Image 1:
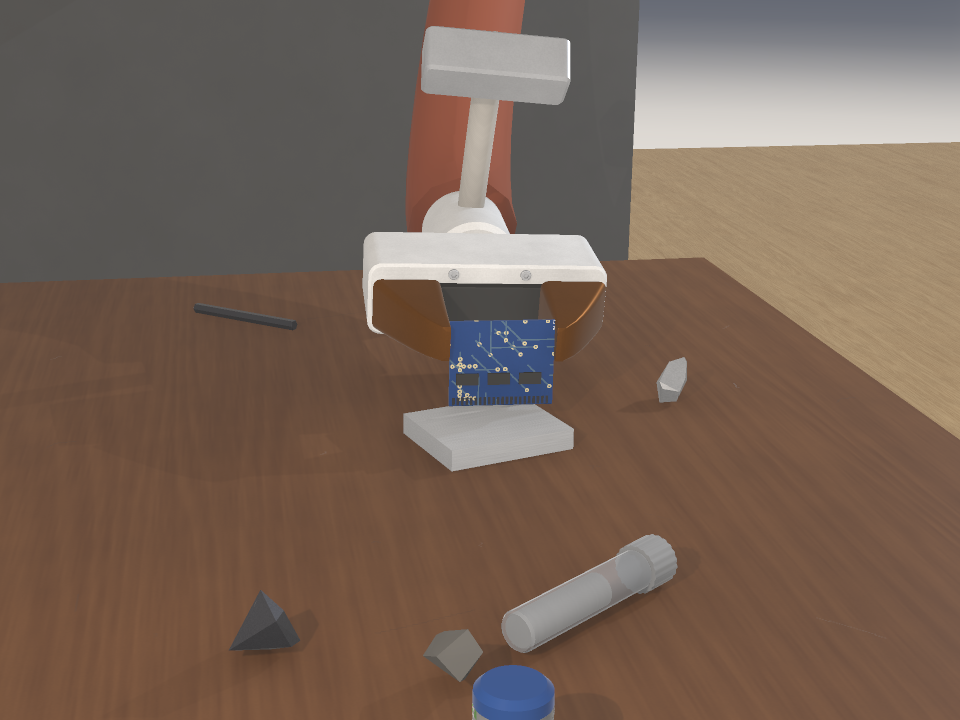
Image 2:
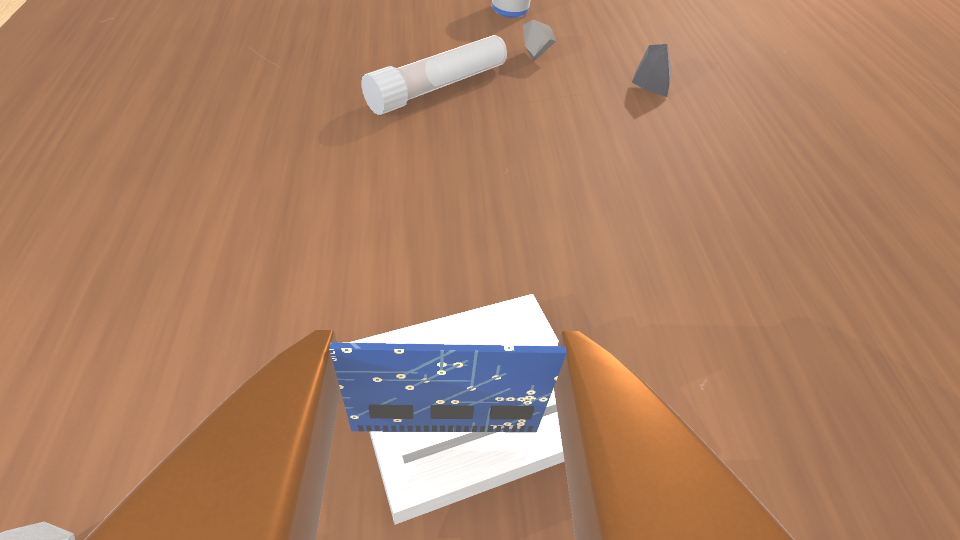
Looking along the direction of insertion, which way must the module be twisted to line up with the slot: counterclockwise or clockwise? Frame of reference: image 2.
counterclockwise
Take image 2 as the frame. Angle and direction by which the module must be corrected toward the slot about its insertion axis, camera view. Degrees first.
20° counterclockwise
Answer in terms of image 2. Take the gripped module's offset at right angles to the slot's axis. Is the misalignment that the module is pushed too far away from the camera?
No
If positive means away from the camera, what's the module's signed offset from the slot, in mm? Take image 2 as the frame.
-3.1 mm
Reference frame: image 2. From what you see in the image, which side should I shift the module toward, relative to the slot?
The right
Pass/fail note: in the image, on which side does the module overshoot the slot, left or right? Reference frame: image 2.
Left
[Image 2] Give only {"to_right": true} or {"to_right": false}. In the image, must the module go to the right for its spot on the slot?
{"to_right": true}
